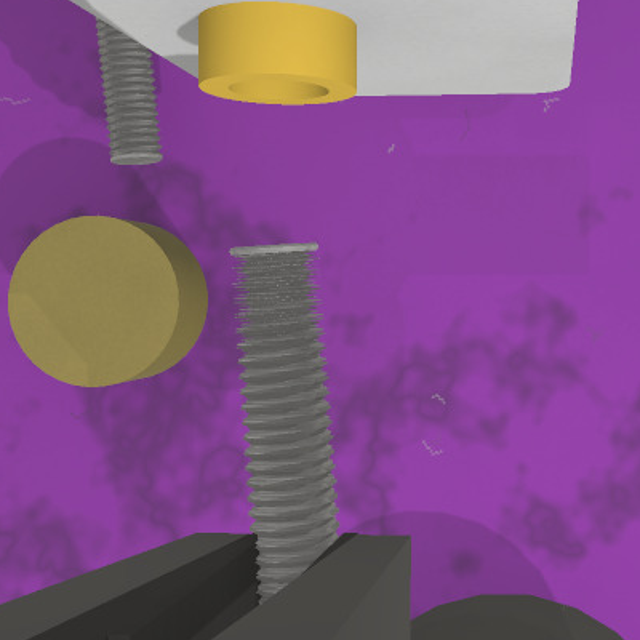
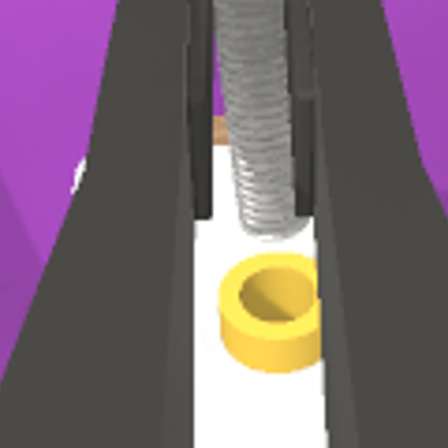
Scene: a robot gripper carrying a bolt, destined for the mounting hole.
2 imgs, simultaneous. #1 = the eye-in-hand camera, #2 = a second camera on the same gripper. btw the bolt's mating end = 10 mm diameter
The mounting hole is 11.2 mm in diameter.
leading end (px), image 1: [274, 245]
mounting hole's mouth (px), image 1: [279, 90]
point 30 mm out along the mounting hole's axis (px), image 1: [281, 353]
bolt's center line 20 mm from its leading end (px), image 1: [287, 423]
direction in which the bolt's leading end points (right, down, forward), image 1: [-0.07, -1.00, -0.03]
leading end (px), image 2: [275, 218]
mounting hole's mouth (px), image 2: [277, 294]
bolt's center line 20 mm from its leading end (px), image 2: [262, 100]
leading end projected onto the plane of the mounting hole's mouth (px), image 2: [278, 306]
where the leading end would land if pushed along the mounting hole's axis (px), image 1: [273, 85]
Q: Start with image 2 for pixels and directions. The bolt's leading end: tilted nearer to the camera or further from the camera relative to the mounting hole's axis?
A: nearer
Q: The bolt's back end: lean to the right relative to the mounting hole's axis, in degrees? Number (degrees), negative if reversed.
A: -3
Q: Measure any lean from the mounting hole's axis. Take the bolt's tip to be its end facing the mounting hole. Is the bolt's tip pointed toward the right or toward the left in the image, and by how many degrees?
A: Toward the right, 3°
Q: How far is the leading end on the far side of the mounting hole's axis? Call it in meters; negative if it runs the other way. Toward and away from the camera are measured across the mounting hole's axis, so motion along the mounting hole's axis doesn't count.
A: -0.0023
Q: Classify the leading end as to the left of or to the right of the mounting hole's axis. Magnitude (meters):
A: 0.0000 m
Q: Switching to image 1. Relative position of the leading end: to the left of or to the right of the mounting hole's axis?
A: left
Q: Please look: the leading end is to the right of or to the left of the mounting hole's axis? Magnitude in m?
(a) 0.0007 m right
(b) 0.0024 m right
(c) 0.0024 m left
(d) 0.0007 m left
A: d
